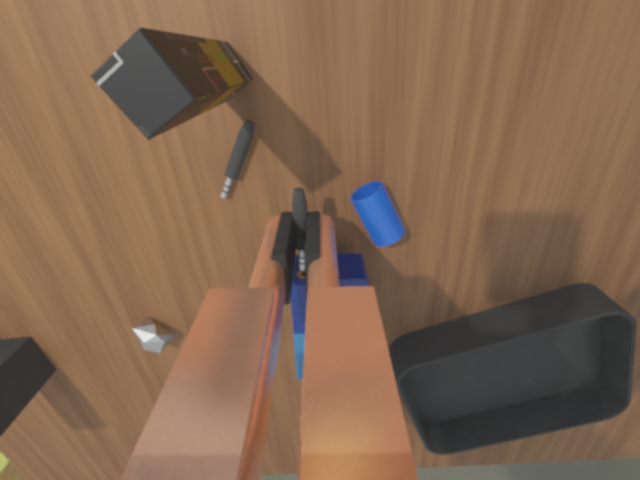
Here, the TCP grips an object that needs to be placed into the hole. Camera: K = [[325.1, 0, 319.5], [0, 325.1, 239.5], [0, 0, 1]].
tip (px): (303, 269)
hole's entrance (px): (305, 274)
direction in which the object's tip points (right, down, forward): [0.02, 0.87, 0.49]
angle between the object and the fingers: 90 deg
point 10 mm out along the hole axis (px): (304, 258)
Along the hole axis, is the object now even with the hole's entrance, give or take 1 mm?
no
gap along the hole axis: 3.3 mm
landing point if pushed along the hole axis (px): (303, 274)
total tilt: 0 deg
